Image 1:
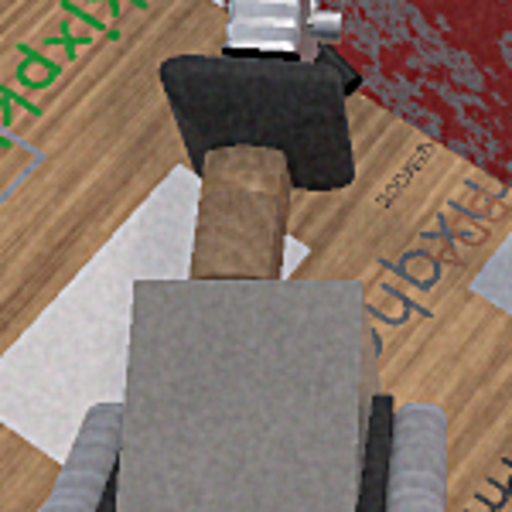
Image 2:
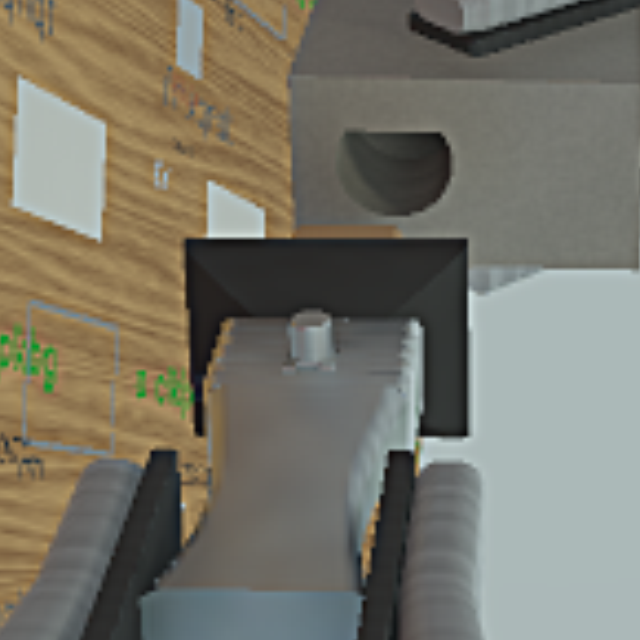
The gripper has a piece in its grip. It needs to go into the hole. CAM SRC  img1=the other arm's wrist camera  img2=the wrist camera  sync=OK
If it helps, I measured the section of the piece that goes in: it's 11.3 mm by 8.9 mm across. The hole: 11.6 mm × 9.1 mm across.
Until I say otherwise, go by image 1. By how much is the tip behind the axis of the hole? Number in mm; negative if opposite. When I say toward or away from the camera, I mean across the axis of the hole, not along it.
4.2
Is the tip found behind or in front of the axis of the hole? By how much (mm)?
Behind, 4.2 mm
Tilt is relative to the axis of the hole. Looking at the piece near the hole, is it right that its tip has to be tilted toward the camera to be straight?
Yes
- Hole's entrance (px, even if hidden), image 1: (288, 365)
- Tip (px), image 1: (242, 291)
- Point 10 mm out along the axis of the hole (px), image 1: (293, 272)
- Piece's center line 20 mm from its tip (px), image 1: (263, 117)
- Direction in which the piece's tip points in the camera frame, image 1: [-0.07, 0.93, -0.36]
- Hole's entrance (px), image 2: (394, 163)
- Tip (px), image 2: (349, 255)
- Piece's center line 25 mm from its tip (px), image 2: (321, 367)
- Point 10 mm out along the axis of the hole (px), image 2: (383, 206)
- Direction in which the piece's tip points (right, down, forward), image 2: [0.01, -0.36, 0.93]
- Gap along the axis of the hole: 9.2 mm
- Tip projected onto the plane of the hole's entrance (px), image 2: (359, 214)
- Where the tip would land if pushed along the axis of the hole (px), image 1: (237, 375)
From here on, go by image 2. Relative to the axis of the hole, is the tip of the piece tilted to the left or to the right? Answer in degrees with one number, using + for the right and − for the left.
0
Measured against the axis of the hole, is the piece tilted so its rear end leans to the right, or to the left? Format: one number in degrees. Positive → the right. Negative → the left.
0
